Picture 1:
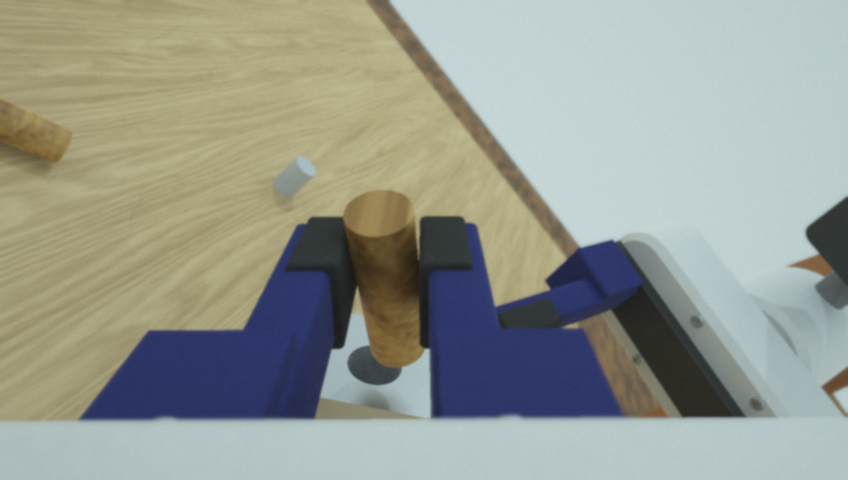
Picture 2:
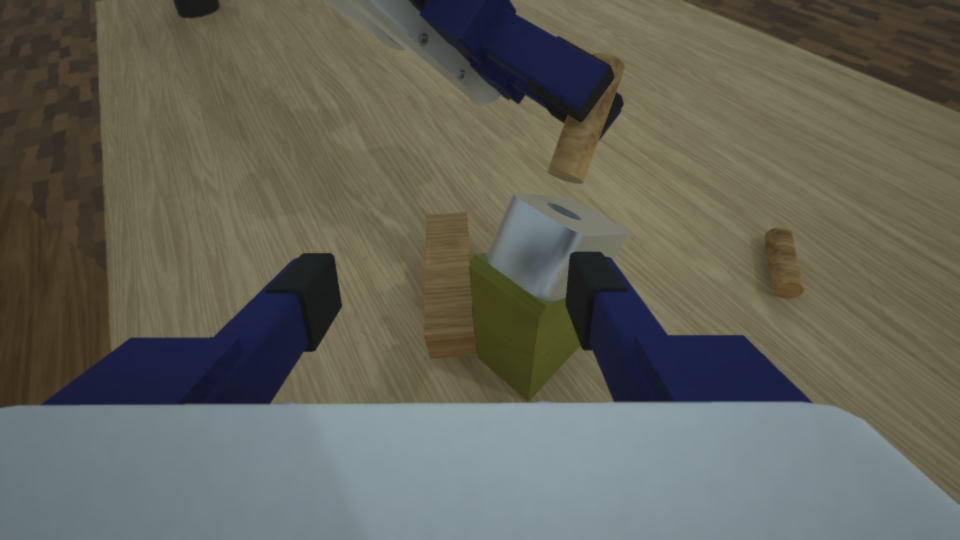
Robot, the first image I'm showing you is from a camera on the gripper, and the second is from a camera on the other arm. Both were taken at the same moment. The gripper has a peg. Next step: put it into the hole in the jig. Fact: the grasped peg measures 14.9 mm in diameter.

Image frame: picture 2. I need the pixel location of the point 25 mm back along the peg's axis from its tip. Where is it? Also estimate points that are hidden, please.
(587, 116)

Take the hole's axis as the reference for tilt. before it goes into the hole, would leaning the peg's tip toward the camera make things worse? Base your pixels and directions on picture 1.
no

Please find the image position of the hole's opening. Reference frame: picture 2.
(563, 211)

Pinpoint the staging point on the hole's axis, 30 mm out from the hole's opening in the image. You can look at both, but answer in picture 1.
(391, 279)

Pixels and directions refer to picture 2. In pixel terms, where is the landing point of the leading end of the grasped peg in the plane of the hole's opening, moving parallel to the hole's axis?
(550, 206)

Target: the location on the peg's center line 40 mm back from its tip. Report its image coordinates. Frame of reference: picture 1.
(381, 233)

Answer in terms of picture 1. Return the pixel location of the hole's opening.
(374, 364)

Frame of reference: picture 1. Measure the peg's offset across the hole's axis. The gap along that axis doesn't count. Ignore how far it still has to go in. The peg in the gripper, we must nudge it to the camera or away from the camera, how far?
Away from the camera, 4.1 mm.

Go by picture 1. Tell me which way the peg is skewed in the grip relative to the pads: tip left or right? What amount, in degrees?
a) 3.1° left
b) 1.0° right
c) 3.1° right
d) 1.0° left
c

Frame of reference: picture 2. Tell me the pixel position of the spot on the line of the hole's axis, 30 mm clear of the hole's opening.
(599, 142)

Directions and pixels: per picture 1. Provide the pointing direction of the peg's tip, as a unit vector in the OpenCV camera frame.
[0.06, 0.72, 0.69]

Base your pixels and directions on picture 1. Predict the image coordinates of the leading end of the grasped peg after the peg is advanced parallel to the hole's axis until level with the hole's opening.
(390, 378)

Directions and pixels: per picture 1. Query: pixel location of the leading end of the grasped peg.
(398, 343)

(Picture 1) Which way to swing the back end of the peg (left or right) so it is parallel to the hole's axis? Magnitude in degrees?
Right, 12.7°

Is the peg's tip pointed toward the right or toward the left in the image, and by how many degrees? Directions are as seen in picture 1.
Toward the right, 12.7°

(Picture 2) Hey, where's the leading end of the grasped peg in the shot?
(565, 177)

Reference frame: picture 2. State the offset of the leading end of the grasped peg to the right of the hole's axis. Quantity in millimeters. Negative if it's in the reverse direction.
-5.8

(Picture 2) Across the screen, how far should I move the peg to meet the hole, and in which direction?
5.8 mm to the right

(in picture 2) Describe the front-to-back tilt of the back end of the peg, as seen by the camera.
Leaning away from the camera
